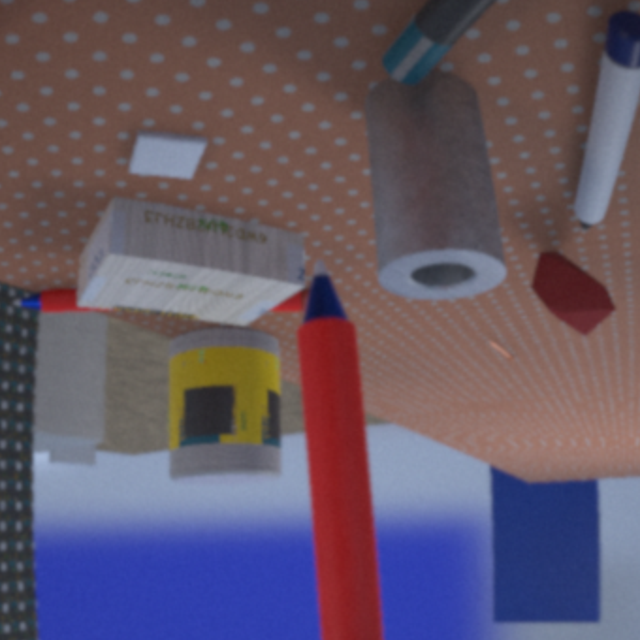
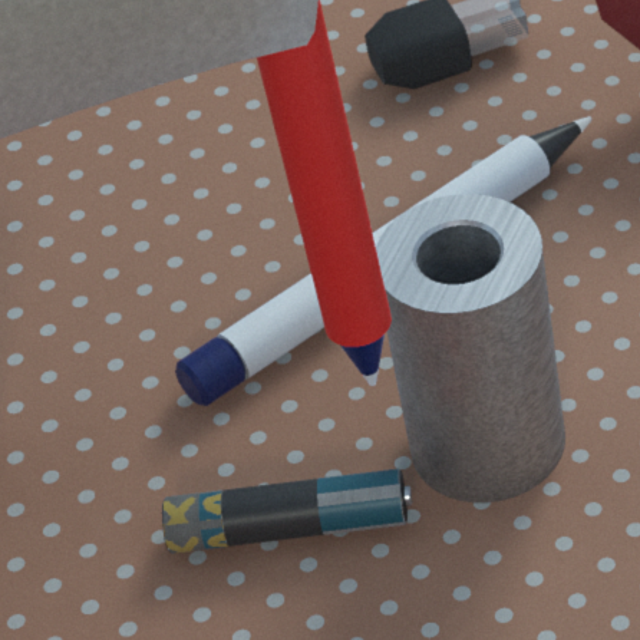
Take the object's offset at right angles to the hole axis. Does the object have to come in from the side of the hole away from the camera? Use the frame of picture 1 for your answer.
No
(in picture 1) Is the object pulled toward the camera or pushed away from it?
pulled
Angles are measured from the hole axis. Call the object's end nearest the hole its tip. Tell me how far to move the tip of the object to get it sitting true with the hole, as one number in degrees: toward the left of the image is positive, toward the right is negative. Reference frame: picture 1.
-3°
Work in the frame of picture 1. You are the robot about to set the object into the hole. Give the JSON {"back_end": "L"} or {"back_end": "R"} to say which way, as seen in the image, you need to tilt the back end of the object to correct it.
{"back_end": "L"}
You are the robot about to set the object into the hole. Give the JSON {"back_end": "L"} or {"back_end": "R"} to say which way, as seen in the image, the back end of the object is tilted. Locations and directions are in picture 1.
{"back_end": "R"}
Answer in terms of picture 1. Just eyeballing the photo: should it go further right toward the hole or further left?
It should go further right.
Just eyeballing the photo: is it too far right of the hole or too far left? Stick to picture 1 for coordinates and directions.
It's too far left.
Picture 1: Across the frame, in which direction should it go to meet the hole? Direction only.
right
